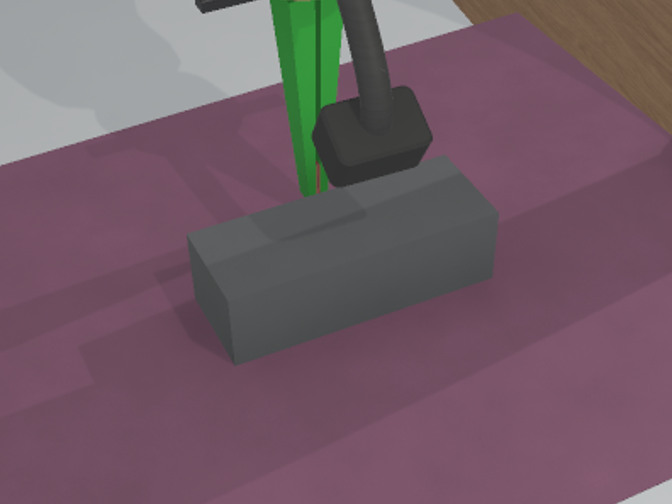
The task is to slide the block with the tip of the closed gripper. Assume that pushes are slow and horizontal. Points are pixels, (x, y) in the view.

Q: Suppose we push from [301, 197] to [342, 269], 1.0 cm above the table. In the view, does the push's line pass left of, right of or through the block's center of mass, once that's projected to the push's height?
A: Through it

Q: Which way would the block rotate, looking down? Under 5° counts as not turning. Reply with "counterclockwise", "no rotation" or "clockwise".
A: no rotation
